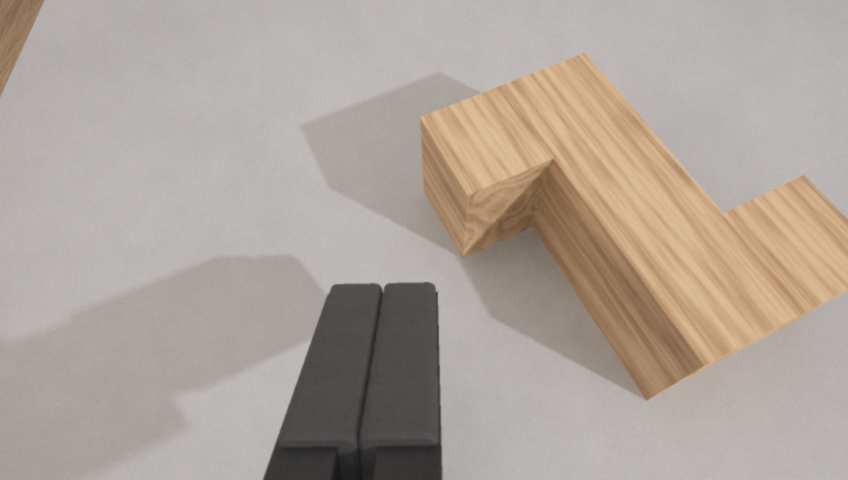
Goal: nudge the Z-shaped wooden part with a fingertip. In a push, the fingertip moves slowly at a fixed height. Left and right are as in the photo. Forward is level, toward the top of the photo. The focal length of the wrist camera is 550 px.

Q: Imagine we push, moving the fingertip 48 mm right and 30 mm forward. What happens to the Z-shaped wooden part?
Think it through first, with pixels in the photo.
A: The push goes from (385, 316) to (613, 183).
In the photo, it goes mostly right.
The center of mass is at (615, 221). Projected to the push's height, it's at (626, 201).
The push's line passes above the center of mass.
Pushing right, above the center of mass, turns it clockwise.
Answer: It slides, and turns clockwise by about 10° (seen from above).
